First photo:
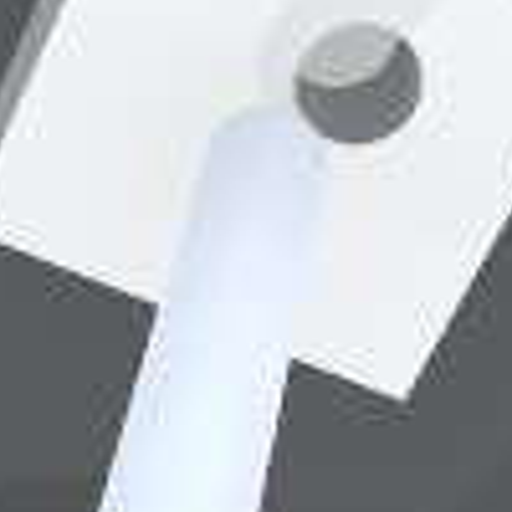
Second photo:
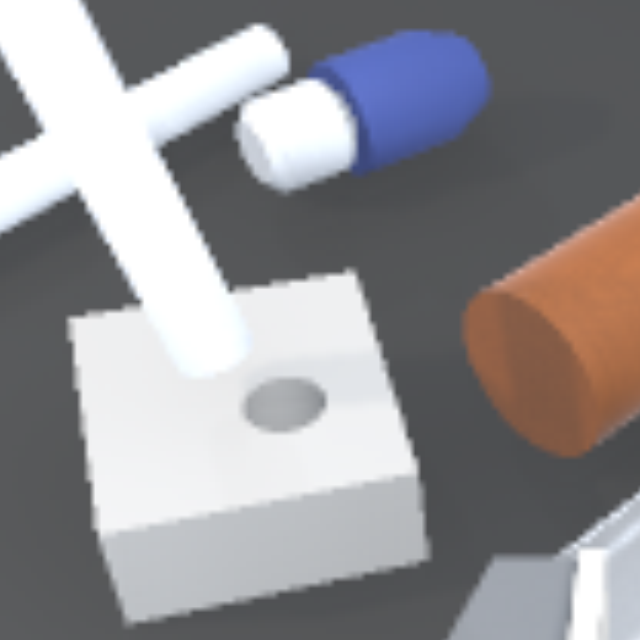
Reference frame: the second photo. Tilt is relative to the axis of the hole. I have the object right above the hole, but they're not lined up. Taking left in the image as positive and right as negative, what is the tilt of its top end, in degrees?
13°
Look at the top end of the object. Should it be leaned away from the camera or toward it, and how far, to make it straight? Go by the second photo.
Toward the camera, 7 degrees
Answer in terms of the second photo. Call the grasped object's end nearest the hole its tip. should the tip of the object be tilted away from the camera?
yes
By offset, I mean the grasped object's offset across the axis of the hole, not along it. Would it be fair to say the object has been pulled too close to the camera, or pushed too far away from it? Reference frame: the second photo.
pushed
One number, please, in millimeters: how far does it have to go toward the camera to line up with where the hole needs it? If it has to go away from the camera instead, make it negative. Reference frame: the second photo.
+4.9 mm
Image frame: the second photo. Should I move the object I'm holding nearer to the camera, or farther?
I should move it nearer.
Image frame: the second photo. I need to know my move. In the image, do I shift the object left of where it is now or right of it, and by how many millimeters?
Right of it, 6.4 mm
